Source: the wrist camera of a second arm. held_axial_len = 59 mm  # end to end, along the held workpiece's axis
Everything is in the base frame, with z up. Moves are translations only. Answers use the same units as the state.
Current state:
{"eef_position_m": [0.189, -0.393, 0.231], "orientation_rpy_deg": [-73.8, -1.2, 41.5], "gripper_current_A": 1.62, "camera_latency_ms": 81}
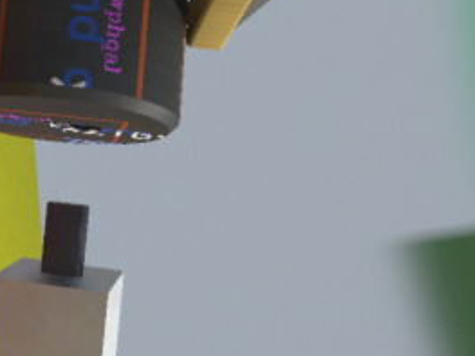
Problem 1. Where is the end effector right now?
[0.189, -0.393, 0.231]

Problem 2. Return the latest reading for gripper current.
1.62 A

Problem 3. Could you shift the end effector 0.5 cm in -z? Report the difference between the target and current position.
[0.000, 0.000, -0.005]
